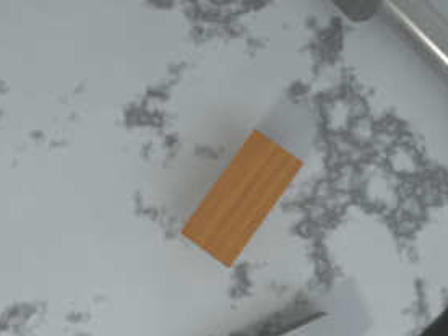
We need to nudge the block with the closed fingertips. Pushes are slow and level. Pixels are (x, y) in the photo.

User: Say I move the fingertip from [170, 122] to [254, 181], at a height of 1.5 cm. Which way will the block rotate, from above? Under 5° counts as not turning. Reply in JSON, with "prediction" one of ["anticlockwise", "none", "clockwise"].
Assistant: {"prediction": "clockwise"}
